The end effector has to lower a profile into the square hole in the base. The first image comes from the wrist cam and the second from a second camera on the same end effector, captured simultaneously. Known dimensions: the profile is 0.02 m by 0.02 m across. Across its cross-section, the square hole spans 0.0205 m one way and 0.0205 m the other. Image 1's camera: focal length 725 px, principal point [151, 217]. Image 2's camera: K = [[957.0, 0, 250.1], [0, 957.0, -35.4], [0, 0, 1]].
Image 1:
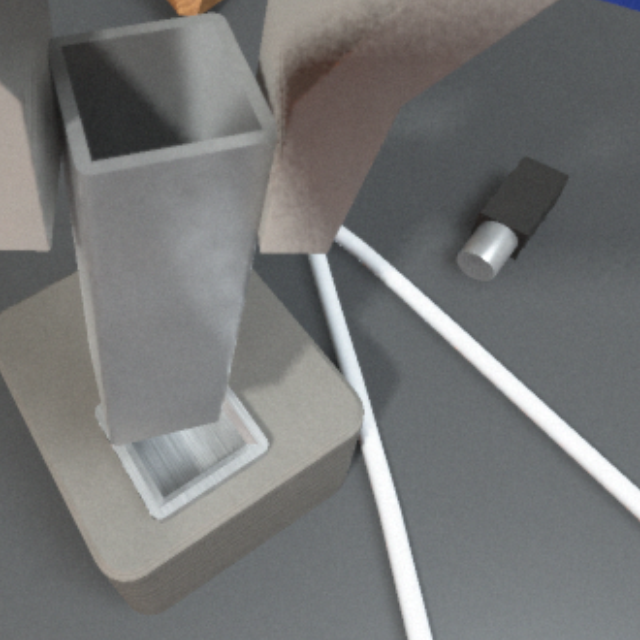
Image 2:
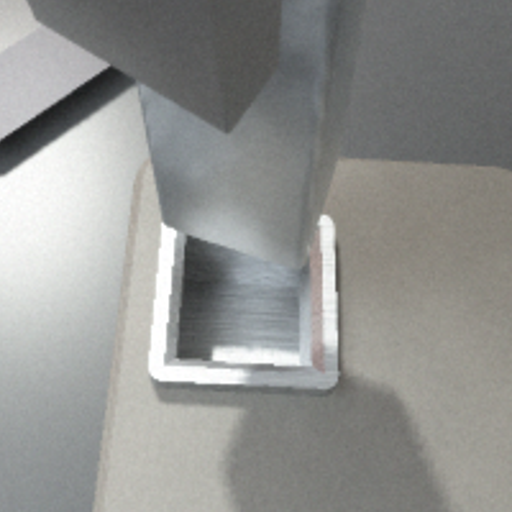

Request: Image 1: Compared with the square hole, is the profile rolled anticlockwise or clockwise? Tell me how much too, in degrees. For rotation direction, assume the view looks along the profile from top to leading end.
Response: clockwise, 16°
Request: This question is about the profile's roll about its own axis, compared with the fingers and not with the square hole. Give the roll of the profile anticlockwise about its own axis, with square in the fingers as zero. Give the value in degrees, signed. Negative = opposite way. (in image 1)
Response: 15
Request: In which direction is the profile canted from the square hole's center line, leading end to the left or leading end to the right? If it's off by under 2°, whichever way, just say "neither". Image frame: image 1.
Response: left
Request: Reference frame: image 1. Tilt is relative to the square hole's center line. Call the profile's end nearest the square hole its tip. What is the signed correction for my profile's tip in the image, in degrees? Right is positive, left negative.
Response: 7°
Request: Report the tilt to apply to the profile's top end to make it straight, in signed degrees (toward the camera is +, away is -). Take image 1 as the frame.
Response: -2°
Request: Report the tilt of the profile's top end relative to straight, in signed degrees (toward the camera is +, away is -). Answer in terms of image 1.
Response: +2°
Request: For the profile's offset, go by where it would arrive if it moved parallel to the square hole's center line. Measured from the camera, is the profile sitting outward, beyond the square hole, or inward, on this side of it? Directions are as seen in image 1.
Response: Inward
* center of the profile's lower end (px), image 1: [153, 381]
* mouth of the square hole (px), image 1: [179, 427]
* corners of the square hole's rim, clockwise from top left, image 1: [114, 413], [193, 365], [246, 441], [162, 495]
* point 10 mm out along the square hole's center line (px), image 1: [174, 409]
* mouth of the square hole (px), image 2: [246, 291]
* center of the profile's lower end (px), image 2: [254, 180]
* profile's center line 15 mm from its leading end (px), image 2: [254, 129]
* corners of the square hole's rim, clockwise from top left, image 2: [186, 227], [311, 234], [313, 361], [175, 354]
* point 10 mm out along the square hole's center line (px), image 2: [250, 263]
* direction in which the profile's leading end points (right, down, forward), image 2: [0.00, 0.60, 0.80]
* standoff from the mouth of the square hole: 28.8 mm
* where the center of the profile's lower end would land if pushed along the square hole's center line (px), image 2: [242, 273]
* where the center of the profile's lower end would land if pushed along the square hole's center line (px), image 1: [169, 438]
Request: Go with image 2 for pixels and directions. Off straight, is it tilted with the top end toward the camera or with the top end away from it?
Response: Top toward
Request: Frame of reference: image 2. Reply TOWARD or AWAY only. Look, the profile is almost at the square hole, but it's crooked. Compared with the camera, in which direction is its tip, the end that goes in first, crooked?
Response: AWAY
